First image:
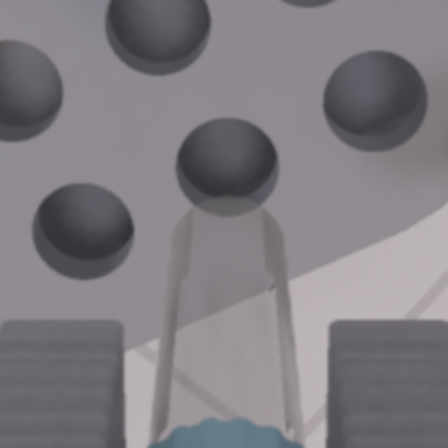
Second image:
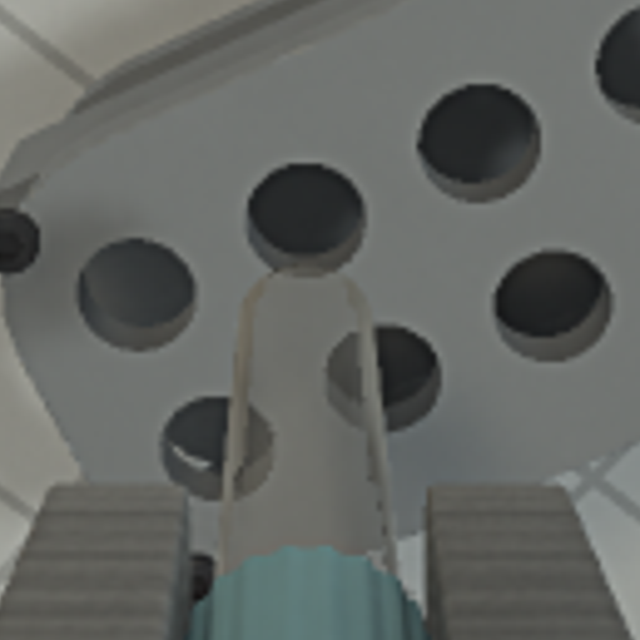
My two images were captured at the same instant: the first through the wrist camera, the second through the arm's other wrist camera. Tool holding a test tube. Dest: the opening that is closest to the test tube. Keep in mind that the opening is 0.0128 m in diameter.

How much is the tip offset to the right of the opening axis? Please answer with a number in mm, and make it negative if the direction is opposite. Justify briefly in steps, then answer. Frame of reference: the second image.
Tip at (305, 323), opening at (305, 221)
Gap along the axis ≈ 29.8 mm
Pushed straight in, it lands at (305, 221)
Its miss has a component of 0.0 px left
Scale that way ≈ 9.57 px/mm
Offset = 0.0 / 9.57 = 0.0 mm
Final answer: 0.0
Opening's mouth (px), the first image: (227, 167)
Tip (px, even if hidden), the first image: (227, 248)
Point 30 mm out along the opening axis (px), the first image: (227, 249)
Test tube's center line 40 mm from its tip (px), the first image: (226, 414)
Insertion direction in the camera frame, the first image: [0.00, -0.28, 0.96]
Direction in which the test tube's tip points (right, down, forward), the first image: [0.00, -0.28, 0.96]
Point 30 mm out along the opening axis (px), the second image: (305, 324)
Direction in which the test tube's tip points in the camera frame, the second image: [0.00, -0.34, 0.94]
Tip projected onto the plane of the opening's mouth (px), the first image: (227, 167)
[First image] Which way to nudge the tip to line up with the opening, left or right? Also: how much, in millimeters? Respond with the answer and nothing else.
0.0 mm
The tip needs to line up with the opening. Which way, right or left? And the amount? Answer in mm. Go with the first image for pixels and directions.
0.0 mm
